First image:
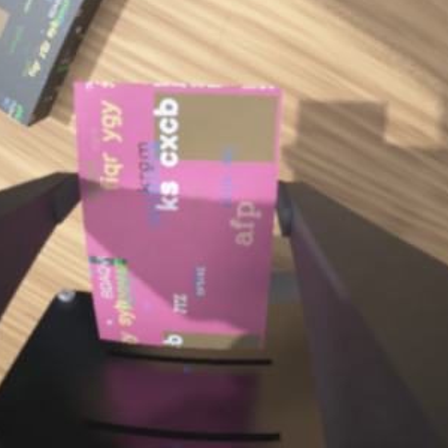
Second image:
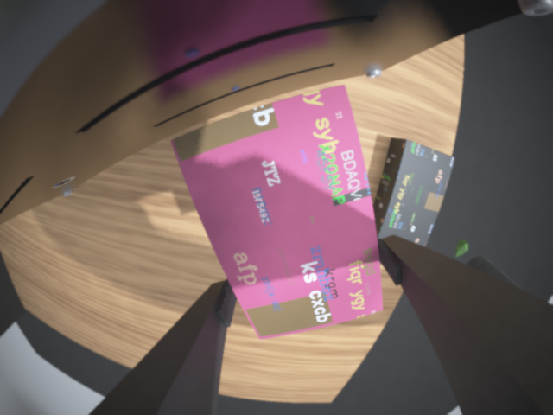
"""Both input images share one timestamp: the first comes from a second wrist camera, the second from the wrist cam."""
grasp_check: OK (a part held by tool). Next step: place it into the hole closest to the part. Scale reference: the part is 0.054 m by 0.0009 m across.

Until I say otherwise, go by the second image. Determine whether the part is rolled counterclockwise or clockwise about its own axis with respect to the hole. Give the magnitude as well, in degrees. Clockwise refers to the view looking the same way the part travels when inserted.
0.0 degrees
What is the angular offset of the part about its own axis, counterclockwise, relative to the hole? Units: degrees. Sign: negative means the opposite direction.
0.0
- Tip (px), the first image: [180, 346]
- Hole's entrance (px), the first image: [187, 360]
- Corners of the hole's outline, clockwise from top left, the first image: [107, 349], [271, 358], [272, 365], [105, 355]
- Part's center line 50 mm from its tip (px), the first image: [175, 215]
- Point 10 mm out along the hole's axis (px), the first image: [187, 340]
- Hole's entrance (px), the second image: [238, 90]
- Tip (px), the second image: [253, 108]
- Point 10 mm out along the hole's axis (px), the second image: [249, 123]
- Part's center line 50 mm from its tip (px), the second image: [300, 259]
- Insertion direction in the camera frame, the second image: [-0.30, -0.91, -0.31]
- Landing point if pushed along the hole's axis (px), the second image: [246, 88]
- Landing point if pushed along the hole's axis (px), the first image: [180, 358]
